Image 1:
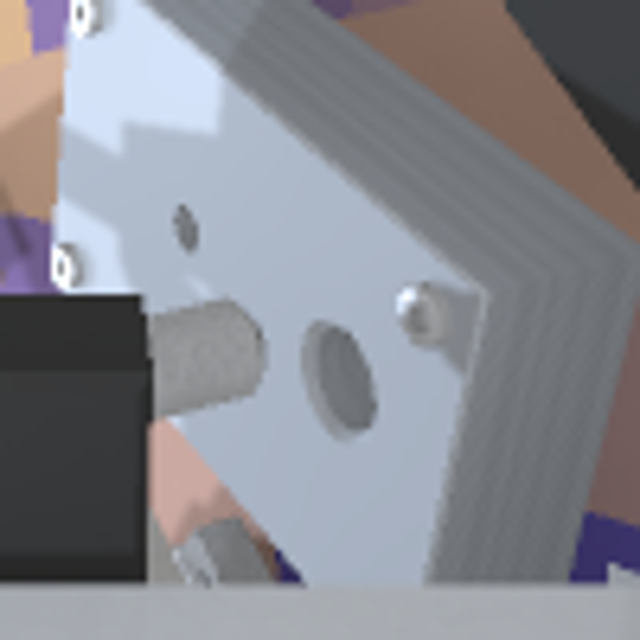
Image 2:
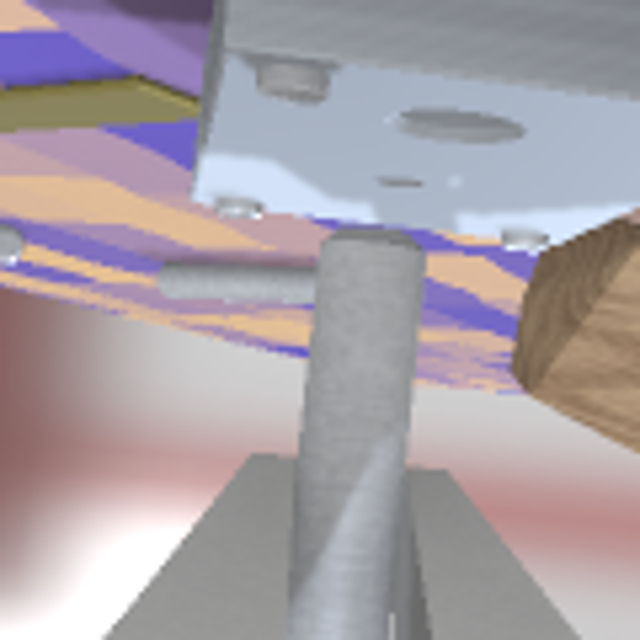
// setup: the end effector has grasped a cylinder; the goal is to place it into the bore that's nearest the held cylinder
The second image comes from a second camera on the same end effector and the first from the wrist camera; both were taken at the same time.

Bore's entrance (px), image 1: (337, 382)
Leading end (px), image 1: (248, 344)
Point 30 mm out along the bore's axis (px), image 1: (37, 463)
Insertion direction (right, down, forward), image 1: [0.91, -0.16, 0.39]
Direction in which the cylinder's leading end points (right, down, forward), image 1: [0.91, -0.15, 0.40]
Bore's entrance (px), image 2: (455, 127)
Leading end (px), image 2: (375, 232)
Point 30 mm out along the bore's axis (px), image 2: (421, 499)
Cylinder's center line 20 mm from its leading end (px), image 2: (349, 479)
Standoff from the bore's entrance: 9.0 mm
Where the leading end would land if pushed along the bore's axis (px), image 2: (386, 123)
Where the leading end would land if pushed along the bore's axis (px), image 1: (334, 322)
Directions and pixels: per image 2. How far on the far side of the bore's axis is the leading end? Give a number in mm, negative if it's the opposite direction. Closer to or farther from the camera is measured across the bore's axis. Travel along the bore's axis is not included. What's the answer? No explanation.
0.8
